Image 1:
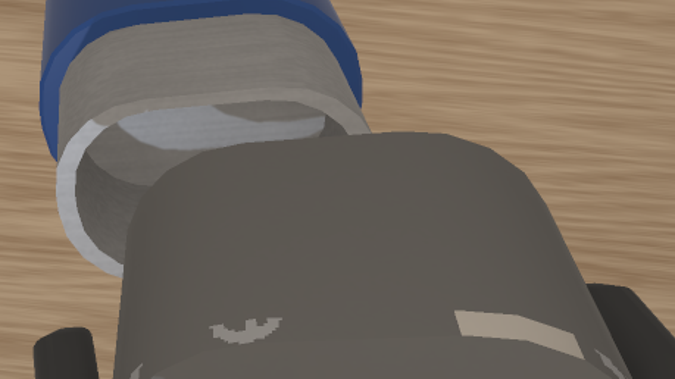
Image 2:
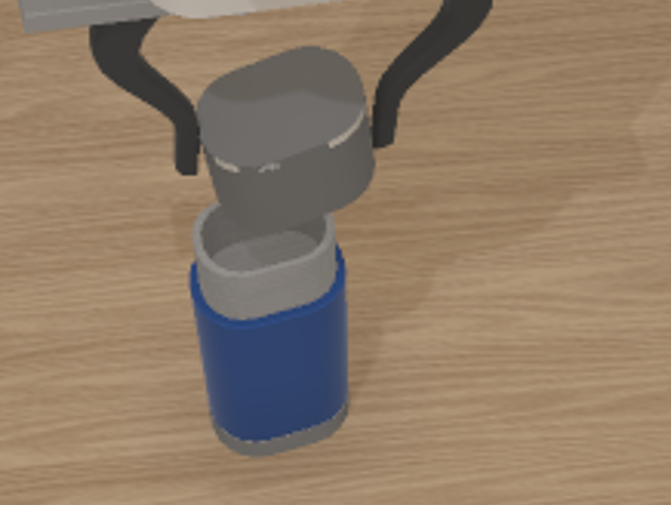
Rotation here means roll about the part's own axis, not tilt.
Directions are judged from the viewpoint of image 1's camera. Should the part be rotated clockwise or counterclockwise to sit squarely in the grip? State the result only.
Clockwise

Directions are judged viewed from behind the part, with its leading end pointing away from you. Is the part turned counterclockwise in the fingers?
Yes
